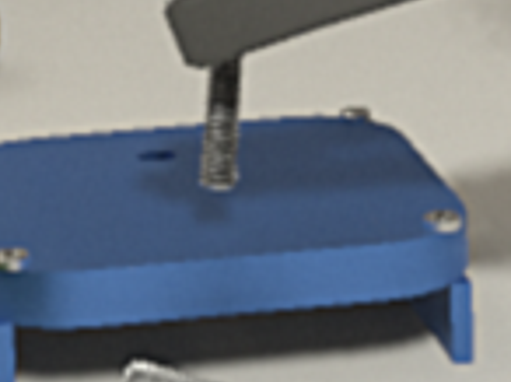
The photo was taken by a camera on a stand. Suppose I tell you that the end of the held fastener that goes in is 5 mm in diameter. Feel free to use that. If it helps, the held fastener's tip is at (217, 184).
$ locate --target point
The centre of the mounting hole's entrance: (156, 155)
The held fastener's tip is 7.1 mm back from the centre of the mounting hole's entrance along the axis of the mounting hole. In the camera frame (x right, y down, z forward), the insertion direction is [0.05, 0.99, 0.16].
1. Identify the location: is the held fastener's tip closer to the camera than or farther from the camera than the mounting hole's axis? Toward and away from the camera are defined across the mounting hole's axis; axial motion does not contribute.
Closer

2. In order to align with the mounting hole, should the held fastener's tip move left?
Yes

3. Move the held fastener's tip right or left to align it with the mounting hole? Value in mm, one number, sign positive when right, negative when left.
-8.6

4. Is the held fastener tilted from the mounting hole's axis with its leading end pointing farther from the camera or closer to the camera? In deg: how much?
1° farther

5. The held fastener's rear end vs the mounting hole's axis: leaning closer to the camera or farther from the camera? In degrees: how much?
1° closer

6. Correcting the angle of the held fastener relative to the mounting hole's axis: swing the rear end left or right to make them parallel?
Left

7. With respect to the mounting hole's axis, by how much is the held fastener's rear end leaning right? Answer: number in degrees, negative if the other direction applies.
6

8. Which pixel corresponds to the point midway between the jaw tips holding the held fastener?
(186, 21)

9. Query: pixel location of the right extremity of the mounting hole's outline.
(176, 155)

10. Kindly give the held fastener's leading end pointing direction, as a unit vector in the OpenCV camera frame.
[-0.05, 0.98, 0.19]

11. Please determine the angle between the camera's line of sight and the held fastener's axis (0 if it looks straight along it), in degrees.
72

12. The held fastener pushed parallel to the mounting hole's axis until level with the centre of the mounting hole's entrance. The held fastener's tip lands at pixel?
(220, 234)
